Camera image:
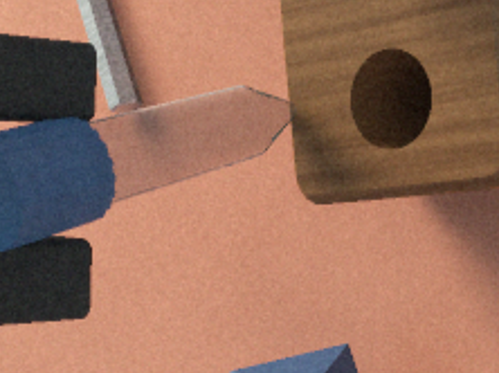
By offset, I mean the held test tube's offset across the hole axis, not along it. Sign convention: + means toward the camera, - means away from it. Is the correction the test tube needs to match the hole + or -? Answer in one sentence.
The correction is +.
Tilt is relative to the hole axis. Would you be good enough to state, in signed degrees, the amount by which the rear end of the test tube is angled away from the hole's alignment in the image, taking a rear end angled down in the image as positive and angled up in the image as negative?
+12°
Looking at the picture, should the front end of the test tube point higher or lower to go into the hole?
lower
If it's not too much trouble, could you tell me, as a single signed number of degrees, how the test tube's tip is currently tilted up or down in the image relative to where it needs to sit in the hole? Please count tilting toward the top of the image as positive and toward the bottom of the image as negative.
+12°
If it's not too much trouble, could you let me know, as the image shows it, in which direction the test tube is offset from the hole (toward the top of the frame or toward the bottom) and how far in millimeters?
Toward the bottom of the frame, 1.8 mm
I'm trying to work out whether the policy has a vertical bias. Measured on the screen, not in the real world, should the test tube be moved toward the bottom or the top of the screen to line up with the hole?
Top
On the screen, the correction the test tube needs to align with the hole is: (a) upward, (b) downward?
(a) upward
